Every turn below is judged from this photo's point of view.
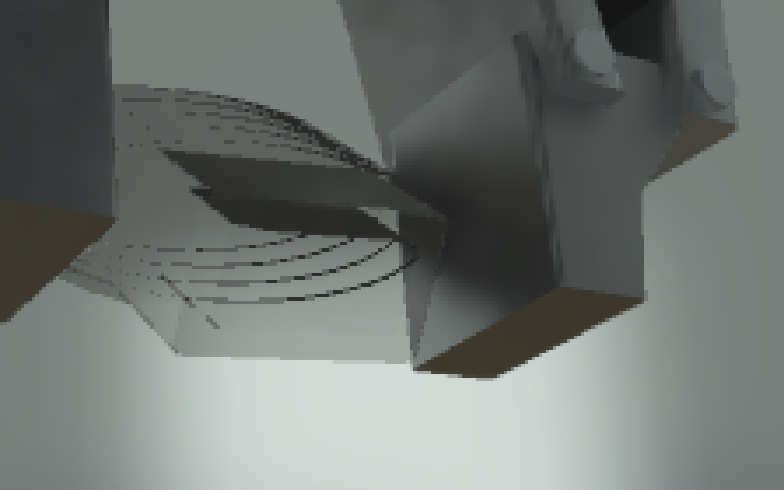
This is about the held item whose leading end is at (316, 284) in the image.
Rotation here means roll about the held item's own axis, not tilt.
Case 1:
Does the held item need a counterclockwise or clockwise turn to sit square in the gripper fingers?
Clockwise
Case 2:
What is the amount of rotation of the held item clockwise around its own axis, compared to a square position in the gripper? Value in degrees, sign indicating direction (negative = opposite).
-4.5
